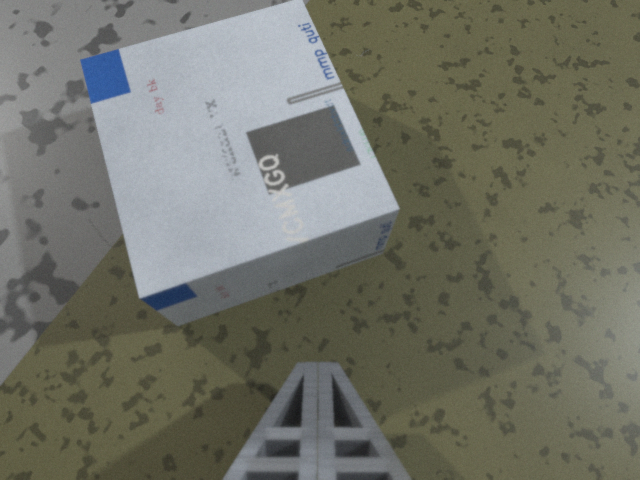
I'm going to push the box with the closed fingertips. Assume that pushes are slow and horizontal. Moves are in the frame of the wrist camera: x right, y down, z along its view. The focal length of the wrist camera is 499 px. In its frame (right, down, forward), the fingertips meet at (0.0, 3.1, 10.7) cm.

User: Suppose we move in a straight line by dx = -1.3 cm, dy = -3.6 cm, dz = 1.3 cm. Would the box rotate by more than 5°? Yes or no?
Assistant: No

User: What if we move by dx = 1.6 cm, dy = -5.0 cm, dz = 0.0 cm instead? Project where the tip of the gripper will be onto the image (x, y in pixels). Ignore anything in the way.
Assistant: (394, 152)

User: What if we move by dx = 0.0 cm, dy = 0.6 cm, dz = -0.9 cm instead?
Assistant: (317, 425)
